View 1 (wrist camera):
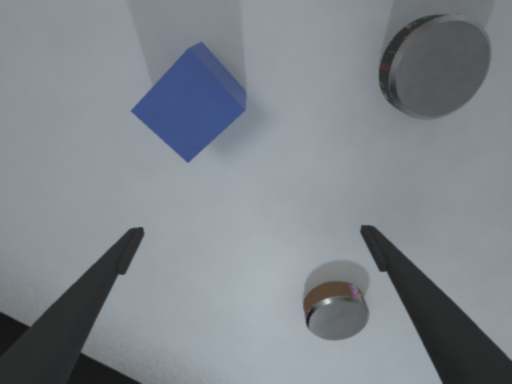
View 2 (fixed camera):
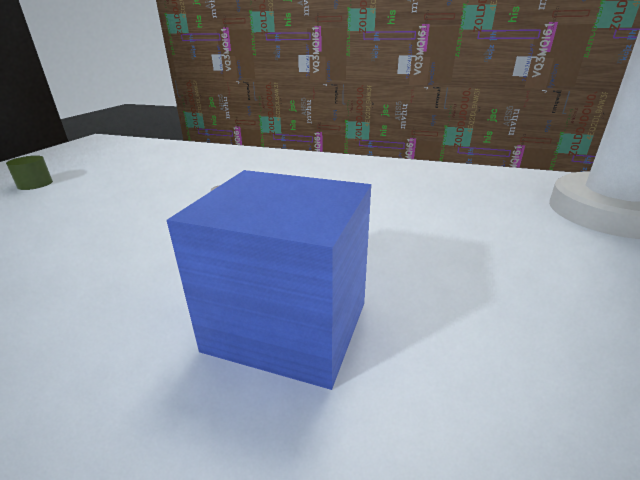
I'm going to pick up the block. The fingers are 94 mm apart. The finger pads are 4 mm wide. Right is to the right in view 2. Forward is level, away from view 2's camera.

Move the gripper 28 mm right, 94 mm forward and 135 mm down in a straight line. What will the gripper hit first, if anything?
Nothing
